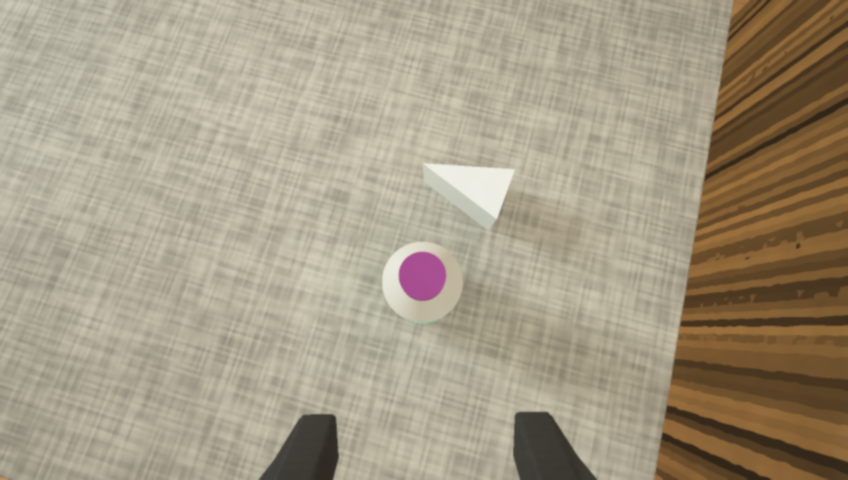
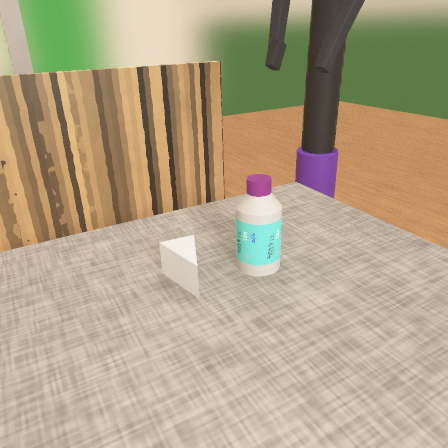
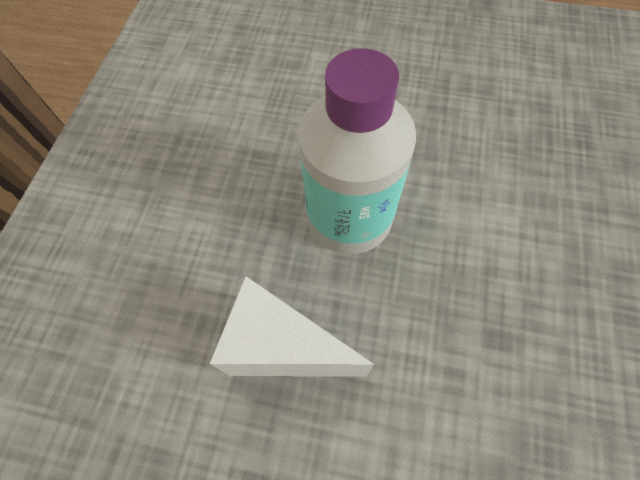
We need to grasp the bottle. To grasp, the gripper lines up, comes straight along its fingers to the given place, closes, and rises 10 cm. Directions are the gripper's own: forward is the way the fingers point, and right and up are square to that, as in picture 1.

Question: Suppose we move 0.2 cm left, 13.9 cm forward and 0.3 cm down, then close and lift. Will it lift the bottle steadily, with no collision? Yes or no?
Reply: Yes

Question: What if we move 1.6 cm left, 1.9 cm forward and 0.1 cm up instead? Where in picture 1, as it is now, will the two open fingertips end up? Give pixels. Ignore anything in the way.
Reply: (302, 398) and (457, 396)

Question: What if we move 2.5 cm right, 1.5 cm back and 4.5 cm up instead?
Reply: (415, 321) and (631, 318)

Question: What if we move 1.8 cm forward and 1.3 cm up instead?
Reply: (345, 368) and (504, 366)

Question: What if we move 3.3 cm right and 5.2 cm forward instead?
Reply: (437, 353) and (565, 351)

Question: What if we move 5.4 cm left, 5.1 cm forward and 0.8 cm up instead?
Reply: (229, 339) and (358, 337)

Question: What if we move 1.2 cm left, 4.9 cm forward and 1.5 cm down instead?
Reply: (334, 390) and (461, 389)

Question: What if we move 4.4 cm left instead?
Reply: (194, 438) and (369, 436)
